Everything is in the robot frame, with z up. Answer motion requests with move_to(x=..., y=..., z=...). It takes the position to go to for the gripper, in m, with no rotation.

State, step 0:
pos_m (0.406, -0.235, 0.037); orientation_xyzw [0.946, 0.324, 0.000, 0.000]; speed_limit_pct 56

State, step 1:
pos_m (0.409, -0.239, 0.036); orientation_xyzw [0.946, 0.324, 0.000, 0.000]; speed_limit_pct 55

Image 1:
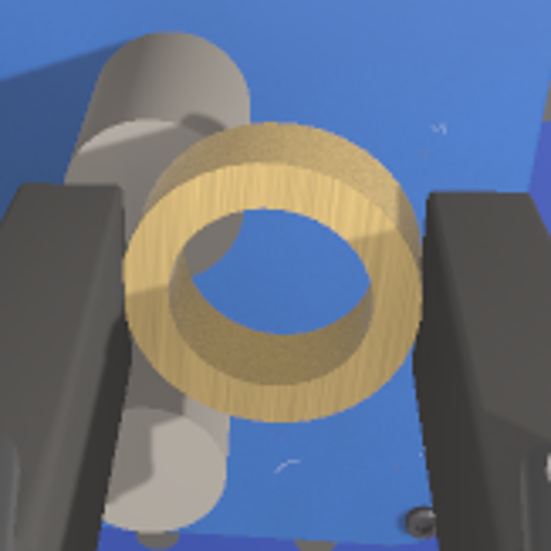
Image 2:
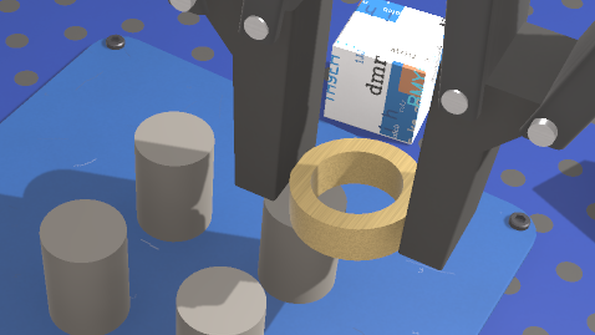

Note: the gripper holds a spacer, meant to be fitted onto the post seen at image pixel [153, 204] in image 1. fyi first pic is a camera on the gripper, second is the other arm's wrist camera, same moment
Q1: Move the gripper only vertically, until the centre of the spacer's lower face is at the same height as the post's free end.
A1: move_to(x=0.409, y=-0.239, z=0.032)

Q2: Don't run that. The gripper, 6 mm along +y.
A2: move_to(x=0.409, y=-0.233, z=0.036)

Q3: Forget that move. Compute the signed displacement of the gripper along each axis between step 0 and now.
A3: (0.003, -0.004, -0.001)
